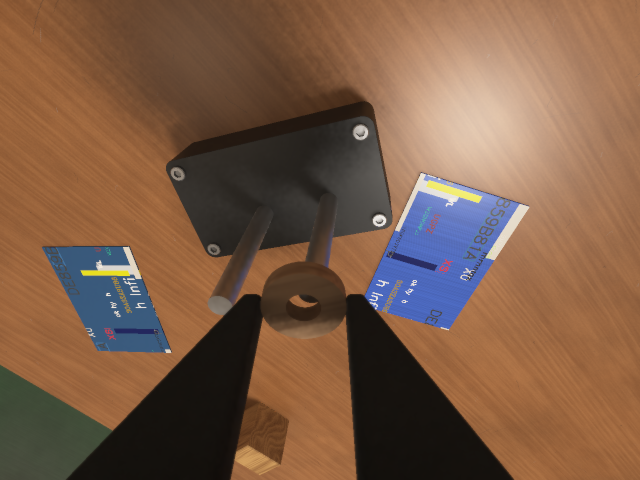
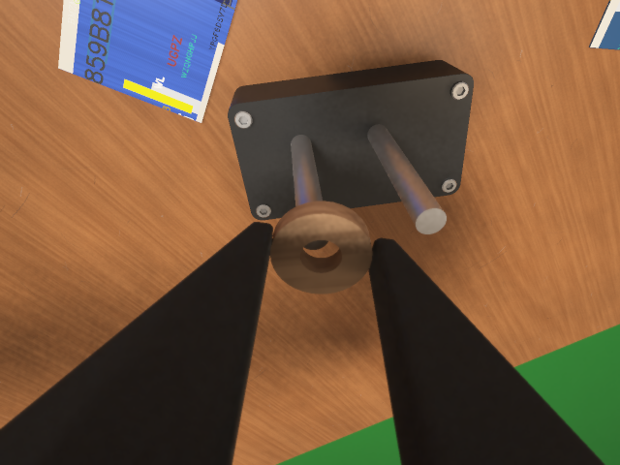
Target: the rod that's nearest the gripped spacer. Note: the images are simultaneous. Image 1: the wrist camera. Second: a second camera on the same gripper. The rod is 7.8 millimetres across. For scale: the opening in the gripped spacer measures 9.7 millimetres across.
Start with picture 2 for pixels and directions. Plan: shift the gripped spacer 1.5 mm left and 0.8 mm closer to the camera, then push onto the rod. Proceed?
Not yet. Tilt the gripped spacer's rear end 5° right, pivoting on its leading end. Then make that move, and guide it straight on.
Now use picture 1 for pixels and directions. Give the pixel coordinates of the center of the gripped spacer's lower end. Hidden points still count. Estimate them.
x=304, y=294
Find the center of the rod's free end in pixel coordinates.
x=310, y=292
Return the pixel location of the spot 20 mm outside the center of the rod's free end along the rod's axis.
x=300, y=345
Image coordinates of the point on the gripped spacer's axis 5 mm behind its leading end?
x=303, y=306
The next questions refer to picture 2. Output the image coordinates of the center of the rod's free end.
x=314, y=237
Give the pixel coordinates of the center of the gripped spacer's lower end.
x=321, y=242
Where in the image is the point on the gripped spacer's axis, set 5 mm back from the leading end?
x=321, y=255
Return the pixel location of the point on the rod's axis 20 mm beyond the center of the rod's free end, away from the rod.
x=322, y=295
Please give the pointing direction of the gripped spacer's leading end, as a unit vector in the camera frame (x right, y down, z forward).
[0.01, -0.56, 0.83]
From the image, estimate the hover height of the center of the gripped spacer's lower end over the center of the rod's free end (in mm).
1.3 mm
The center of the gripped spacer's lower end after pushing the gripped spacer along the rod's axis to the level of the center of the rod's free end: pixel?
x=320, y=239
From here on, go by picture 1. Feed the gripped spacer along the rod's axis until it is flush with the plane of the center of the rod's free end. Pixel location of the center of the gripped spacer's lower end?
x=305, y=291
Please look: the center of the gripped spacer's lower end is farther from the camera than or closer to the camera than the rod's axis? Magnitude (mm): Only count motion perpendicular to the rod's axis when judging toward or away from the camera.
0.0 mm
